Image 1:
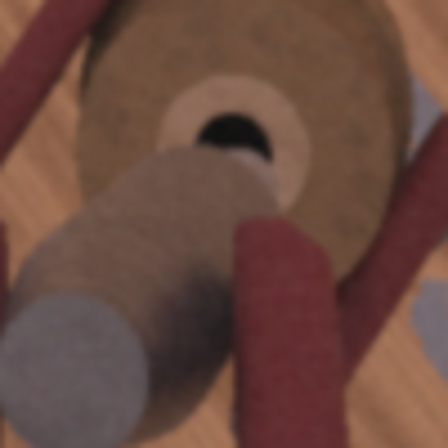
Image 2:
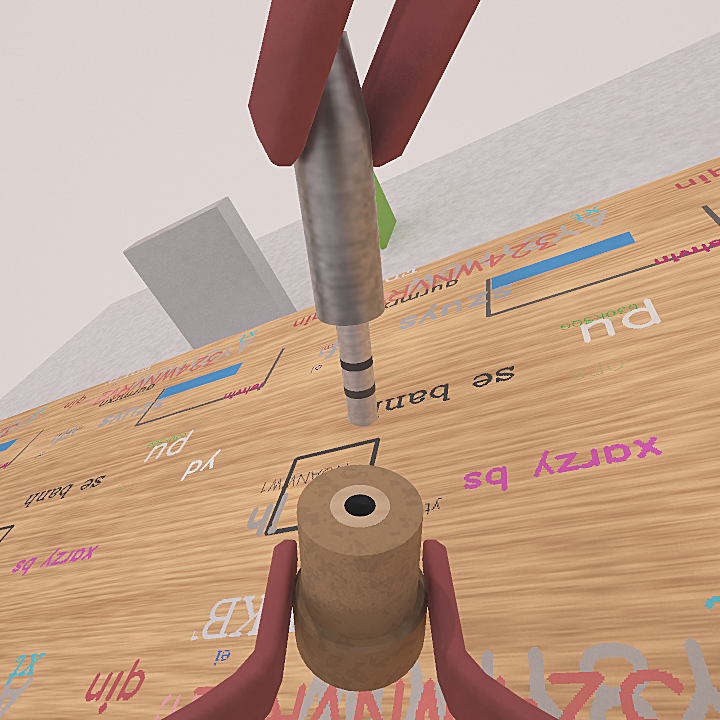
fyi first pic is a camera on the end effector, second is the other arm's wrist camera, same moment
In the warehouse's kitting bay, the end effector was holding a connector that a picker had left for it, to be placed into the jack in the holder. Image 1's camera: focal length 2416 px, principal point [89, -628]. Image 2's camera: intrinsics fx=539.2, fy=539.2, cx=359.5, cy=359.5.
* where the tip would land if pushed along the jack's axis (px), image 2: [363, 500]
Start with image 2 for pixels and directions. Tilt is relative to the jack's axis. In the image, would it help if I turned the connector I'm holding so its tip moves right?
No
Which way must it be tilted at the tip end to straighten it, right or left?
left
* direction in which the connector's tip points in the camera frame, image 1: [0.19, 0.18, 0.96]
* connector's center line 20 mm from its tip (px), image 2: [344, 255]
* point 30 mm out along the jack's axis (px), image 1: [198, 294]
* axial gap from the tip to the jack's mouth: 12.2 mm
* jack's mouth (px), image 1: [232, 152]
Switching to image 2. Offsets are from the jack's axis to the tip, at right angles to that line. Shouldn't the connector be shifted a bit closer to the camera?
Yes
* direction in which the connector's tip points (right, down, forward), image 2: [0.10, 0.87, 0.48]
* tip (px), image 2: [363, 420]
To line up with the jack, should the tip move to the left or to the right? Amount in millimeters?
left, 0.4 mm
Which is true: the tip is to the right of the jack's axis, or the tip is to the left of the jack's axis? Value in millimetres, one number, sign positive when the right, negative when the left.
0.4
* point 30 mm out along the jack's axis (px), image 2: [360, 277]
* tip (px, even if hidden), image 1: [240, 188]
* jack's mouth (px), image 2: [360, 505]
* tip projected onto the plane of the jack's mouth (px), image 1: [250, 141]
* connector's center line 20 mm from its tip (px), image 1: [170, 266]
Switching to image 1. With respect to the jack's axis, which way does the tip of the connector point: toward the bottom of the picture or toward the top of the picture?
down
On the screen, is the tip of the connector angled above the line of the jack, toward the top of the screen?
No
